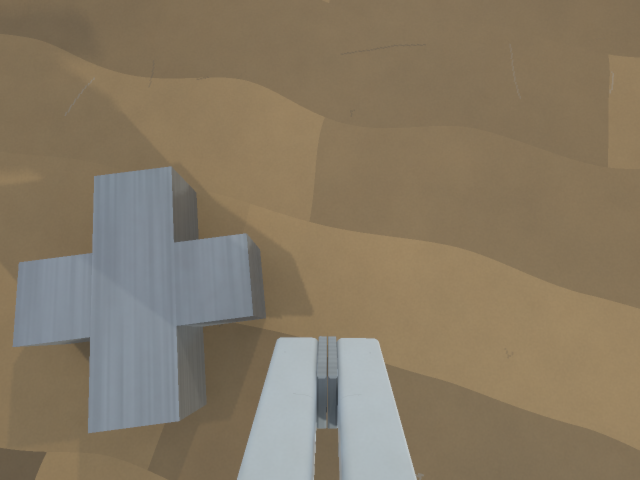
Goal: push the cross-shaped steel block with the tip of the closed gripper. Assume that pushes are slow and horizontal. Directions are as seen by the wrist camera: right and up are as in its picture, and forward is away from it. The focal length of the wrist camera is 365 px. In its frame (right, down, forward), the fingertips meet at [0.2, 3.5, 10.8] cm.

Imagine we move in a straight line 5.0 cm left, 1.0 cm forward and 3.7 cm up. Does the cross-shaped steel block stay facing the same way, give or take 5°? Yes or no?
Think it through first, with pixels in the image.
The push goes from [327, 358] to [172, 233].
In the image, it goes mostly left.
The center of mass is at [151, 292]. Projected to the push's height, it's at [144, 290].
The push's line passes above the center of mass.
Pushing left, above the center of mass, turns it counterclockwise.
Answer: No

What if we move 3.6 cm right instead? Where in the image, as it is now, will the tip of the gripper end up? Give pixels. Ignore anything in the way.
[449, 358]

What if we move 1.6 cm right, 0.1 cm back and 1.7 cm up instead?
[380, 300]

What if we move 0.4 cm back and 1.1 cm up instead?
[327, 323]

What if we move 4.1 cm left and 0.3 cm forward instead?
[193, 355]

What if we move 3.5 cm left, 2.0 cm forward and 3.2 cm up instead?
[226, 248]
